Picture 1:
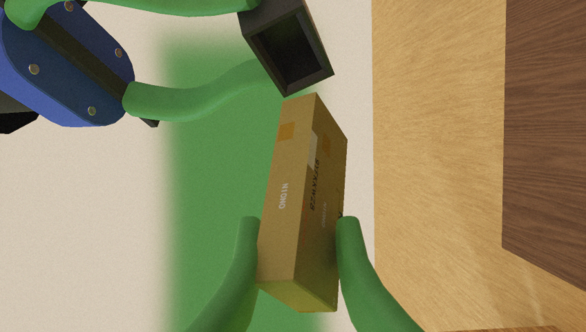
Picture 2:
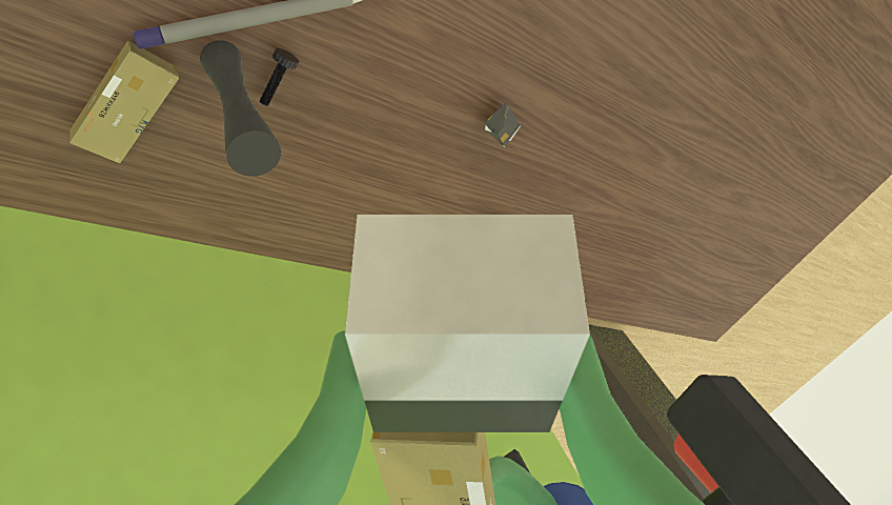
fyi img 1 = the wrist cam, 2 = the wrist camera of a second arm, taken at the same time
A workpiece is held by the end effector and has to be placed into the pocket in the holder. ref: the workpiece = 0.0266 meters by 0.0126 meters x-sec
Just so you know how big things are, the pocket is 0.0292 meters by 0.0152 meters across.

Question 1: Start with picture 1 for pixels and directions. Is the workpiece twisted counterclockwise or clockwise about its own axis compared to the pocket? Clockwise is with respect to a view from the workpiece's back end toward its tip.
Counterclockwise

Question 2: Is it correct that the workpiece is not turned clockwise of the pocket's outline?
Yes

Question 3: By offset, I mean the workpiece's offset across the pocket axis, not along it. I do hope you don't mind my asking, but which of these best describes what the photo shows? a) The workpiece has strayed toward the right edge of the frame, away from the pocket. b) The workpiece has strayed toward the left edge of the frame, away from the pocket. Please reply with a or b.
a

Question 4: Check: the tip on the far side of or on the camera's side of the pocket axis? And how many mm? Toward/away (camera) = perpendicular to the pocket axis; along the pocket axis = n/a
Far side, 8 mm

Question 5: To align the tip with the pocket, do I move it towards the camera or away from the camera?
Towards

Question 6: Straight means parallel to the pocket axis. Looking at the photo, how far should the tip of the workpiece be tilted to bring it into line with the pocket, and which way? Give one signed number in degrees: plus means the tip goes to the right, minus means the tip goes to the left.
-19°

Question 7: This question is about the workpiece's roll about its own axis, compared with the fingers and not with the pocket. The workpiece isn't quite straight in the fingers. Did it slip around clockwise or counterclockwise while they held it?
It slipped around counterclockwise, 29 degrees.
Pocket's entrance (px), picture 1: [292, 56]
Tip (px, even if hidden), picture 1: [316, 120]
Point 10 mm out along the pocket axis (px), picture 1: [298, 75]
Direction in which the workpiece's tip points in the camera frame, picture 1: [0.12, -0.83, 0.55]
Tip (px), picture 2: [426, 421]
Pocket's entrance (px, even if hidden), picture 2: [460, 381]
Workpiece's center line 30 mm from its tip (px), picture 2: [441, 488]
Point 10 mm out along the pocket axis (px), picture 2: [459, 398]
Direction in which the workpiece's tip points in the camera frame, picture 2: [-0.13, -0.79, -0.60]
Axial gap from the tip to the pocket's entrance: 25 mm
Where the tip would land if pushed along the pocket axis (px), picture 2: [423, 381]
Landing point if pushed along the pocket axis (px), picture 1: [300, 70]
